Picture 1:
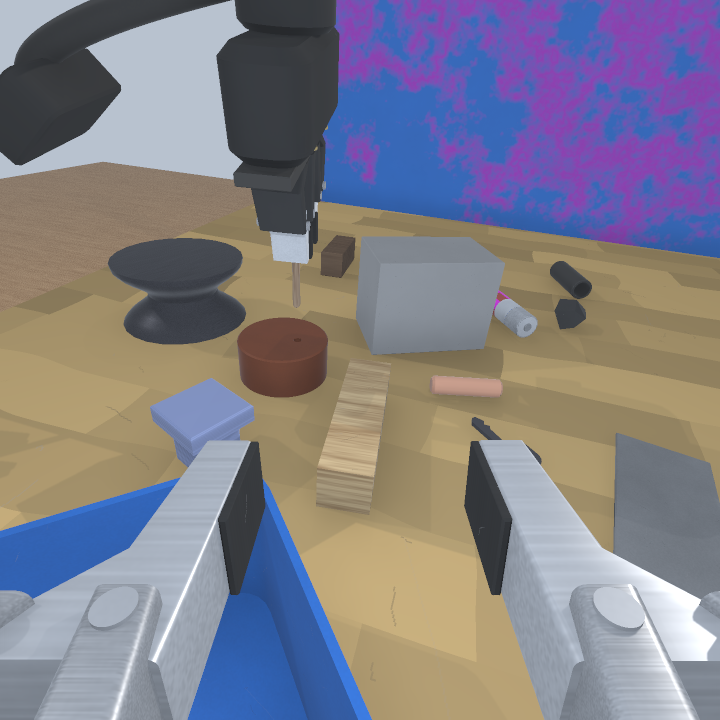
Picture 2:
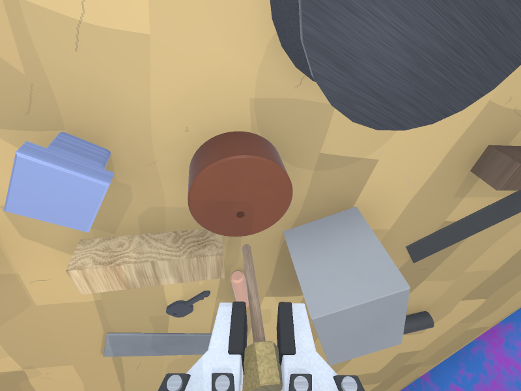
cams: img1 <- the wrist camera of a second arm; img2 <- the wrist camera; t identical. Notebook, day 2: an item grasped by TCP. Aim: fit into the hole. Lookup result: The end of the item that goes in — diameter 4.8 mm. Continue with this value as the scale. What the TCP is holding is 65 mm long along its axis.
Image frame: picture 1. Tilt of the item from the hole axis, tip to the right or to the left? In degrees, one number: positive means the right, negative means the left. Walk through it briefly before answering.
Tip at [296, 307]
20 mm back along its center line: [296, 278]
If it were straight, that would be at [296, 278]
The difference has a component of 0.1 px to the left
At about 1.63 px/mm, that's 0.1 / 1.63 = 0.1 mm
Its back end leans asin(0.1 / 20) = 0° that way
Answer: 0

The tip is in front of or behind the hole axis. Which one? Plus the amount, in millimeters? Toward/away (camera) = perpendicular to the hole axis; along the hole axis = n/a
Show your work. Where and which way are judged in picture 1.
Picture 1: tip at [296, 307], hole at [297, 339]
Picture 2: tip at [246, 245], hole at [240, 214]
Let g be the gap along the axis, d the offset away from picture 1's camera, and s the offset to the right in picture 1
s ≈ -0.5 mm
In picture 1 it looks 21.0 mm out along the axis: 0.87 g + 0.5 d = 21.0
In picture 2 it looks 0.1 mm across the axis (right is positive): 0.99 d + 0.13 s = 0.1
Solving: g = 24.0 mm, d = 0.2 mm
Answer: behind, 0.2 mm
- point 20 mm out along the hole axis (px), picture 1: [297, 313]
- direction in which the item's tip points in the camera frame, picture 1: [-0.07, 0.83, 0.55]
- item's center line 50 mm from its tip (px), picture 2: [259, 344]
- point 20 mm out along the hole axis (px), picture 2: [244, 240]
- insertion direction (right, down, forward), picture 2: [-0.17, -0.63, 0.76]
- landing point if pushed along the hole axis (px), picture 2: [240, 214]
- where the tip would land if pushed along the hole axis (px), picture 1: [296, 339]

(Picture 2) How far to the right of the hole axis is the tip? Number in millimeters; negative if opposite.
0.1
